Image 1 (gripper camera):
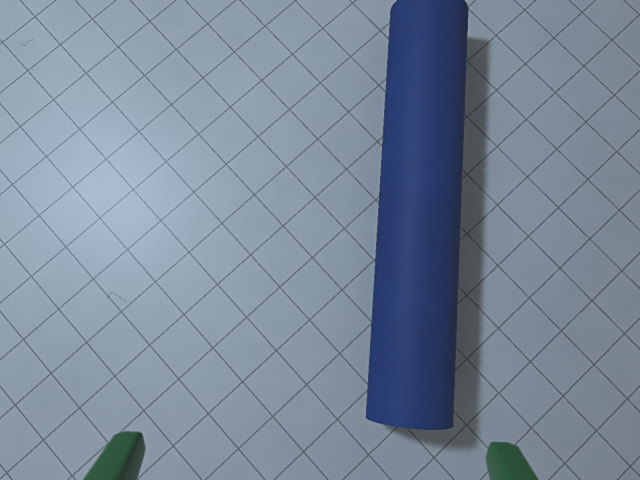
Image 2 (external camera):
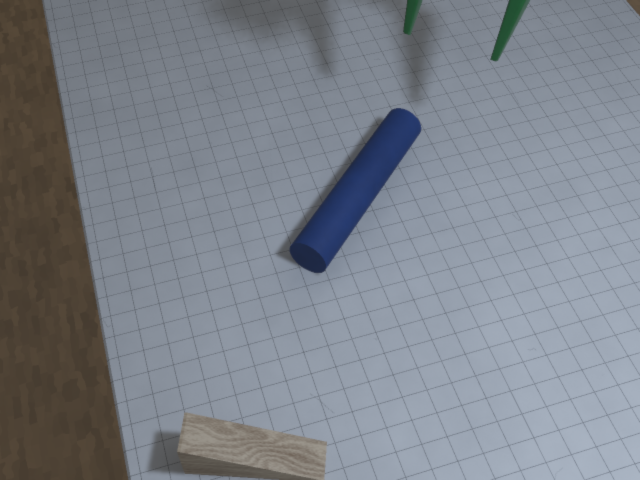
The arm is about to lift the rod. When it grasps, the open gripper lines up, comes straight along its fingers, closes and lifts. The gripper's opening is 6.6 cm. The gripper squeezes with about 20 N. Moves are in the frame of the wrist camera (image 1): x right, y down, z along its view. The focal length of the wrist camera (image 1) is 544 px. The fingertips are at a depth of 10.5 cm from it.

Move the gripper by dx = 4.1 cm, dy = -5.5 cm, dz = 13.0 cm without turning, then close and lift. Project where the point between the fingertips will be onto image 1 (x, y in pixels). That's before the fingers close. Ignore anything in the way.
[412, 204]

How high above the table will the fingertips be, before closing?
0.3 cm

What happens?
It's held firmly, and lifts cleanly.
